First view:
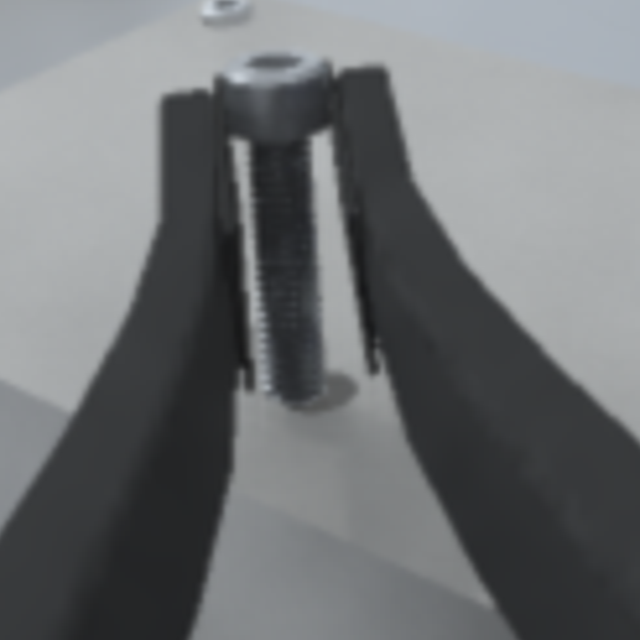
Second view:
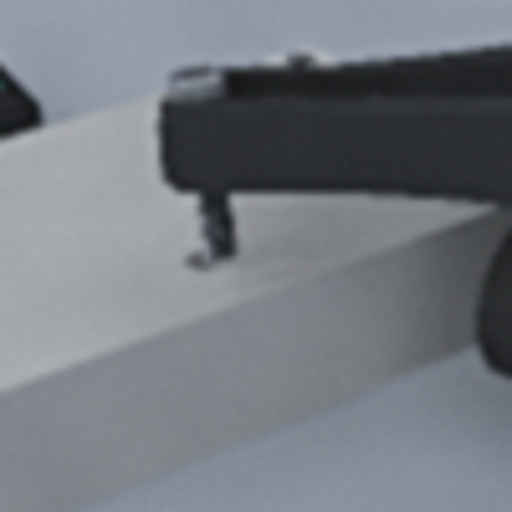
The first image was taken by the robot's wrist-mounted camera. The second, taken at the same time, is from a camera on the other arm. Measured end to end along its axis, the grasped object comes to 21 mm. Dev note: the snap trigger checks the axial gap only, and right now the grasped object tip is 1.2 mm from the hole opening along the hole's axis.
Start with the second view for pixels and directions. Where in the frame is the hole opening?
(206, 260)

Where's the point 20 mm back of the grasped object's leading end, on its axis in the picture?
(196, 78)

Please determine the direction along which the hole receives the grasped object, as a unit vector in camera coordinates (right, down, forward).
[0.10, 0.92, 0.38]

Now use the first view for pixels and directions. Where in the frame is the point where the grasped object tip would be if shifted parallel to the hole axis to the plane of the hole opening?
(297, 410)

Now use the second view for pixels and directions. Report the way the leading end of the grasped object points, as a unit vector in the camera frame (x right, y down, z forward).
[0.17, 0.94, 0.30]

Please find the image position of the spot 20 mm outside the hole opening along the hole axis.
(196, 87)

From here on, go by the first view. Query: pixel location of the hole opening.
(318, 391)

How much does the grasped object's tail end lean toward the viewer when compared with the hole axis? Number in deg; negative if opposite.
-5

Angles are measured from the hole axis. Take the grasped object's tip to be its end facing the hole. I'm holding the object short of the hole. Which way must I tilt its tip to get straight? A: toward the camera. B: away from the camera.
B

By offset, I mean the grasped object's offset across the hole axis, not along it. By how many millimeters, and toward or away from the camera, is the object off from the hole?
1.8 mm toward the camera.

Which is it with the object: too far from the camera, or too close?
Too close to the camera, 1.8 mm.

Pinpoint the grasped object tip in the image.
(295, 392)

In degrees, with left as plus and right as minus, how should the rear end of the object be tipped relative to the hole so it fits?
+4°

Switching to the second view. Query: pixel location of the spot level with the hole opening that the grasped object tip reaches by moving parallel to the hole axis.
(222, 266)

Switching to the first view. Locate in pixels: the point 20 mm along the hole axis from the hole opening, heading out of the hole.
(277, 88)

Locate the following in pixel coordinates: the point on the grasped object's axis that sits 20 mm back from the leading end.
(274, 71)

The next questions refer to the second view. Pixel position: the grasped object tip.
(221, 256)
